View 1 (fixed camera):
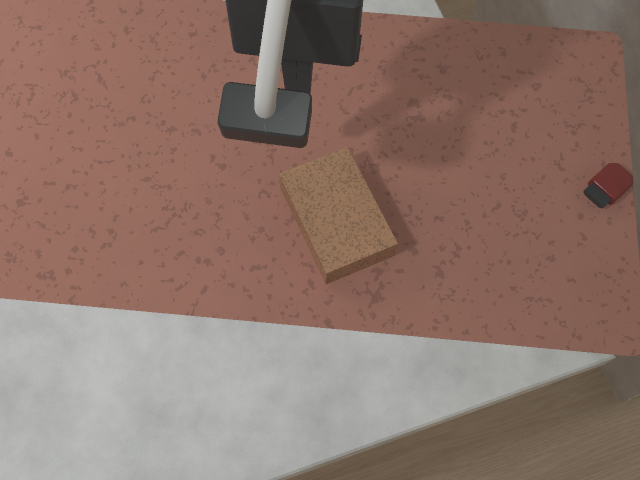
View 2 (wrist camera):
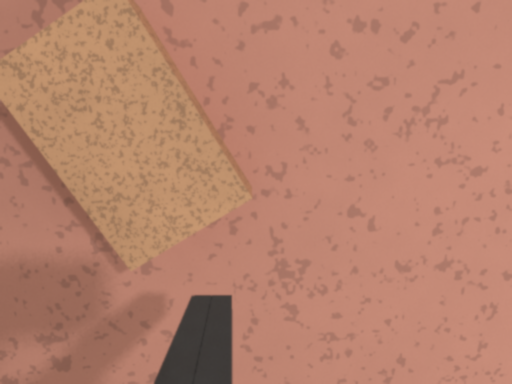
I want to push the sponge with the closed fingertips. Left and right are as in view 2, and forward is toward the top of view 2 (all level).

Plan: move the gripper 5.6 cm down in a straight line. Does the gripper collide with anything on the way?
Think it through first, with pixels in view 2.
Path of the gripper's tip: (212, 309) to (224, 247)
Height above the table: 6.5 cm to 0.9 cm
Nothing is in the way.
Answer: No
